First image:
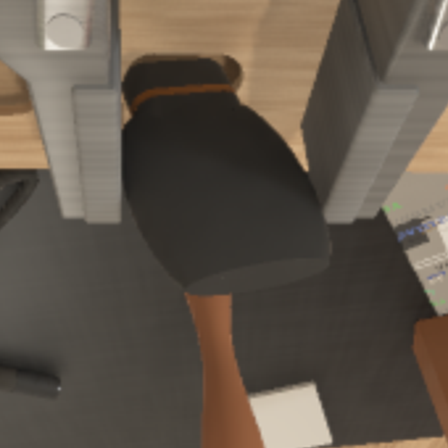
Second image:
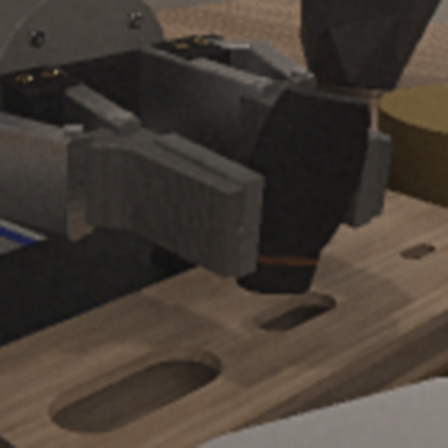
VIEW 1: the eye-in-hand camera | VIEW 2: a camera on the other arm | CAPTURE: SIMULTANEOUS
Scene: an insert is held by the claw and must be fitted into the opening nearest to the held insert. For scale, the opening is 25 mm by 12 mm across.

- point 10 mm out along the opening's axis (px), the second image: (295, 274)
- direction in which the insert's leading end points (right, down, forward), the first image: [-0.27, -0.84, 0.48]
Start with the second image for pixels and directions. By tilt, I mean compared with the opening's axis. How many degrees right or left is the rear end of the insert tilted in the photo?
16° right.
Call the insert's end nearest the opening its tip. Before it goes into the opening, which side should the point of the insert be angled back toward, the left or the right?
It should be angled back toward the right.
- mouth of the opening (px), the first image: (184, 78)
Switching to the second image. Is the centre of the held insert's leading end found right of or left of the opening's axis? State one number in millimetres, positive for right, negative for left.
-6
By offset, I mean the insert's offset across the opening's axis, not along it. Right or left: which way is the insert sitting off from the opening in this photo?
left
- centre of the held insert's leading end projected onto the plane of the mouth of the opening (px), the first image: (170, 59)
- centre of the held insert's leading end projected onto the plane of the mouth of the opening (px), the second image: (272, 309)
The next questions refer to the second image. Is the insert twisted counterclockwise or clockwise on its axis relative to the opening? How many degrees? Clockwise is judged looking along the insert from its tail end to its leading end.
clockwise, 8°
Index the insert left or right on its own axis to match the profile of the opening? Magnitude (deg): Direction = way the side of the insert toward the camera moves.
right, 8°
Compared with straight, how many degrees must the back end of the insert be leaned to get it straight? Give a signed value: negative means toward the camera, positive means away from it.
-8°
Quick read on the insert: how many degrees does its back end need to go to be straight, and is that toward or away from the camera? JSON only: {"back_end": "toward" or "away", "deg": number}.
{"back_end": "toward", "deg": 8}
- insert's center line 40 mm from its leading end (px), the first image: (240, 235)
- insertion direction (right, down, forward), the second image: [0.01, 0.91, 0.41]
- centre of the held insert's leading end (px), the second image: (272, 286)
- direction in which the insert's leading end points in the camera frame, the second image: [-0.26, 0.92, 0.28]
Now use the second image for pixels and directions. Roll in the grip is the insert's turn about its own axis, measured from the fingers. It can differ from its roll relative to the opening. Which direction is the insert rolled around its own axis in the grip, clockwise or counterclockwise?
clockwise
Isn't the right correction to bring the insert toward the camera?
Yes
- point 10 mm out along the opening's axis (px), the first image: (186, 108)
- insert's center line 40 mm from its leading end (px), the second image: (318, 131)
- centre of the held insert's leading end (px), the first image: (171, 77)
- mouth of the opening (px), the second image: (295, 310)
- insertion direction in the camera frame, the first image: [0.01, -0.81, 0.59]
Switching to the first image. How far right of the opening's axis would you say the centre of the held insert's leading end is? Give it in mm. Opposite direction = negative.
-3
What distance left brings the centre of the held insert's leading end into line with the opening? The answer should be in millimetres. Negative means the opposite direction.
-3
